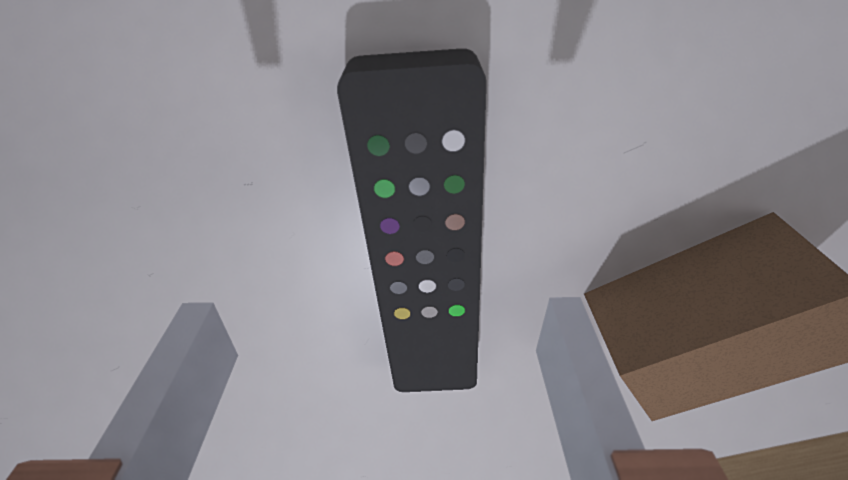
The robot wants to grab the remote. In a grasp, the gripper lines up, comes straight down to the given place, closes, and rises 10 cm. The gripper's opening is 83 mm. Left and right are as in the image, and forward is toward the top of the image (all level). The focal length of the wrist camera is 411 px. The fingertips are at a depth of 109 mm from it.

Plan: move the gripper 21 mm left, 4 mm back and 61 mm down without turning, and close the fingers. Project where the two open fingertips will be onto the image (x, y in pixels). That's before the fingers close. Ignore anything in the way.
(232, 212) and (448, 209)

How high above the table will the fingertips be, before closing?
8 mm

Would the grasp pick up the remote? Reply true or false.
false
